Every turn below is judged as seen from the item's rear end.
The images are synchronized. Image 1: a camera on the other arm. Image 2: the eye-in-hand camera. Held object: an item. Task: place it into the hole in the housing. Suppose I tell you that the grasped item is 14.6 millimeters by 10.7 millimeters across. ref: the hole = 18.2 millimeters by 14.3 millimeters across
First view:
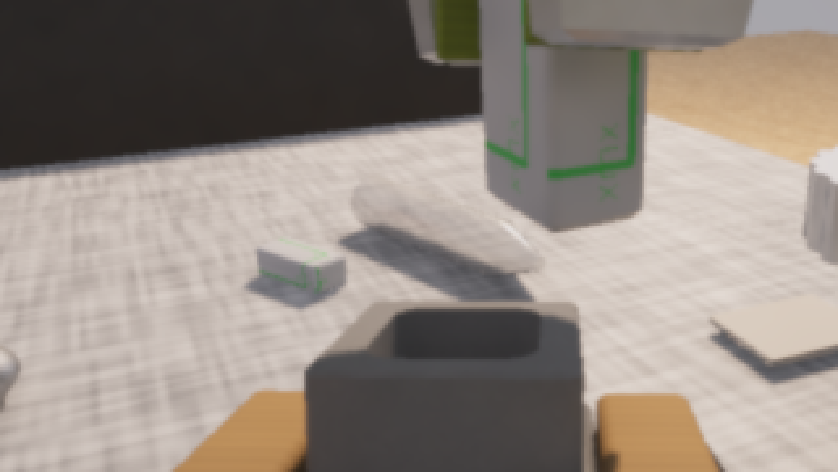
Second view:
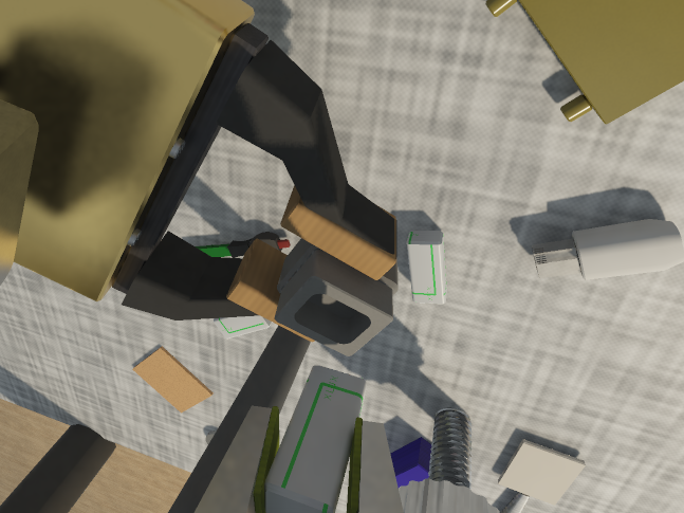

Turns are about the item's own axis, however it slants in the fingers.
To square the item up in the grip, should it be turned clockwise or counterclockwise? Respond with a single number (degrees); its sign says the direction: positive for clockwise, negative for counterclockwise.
-1
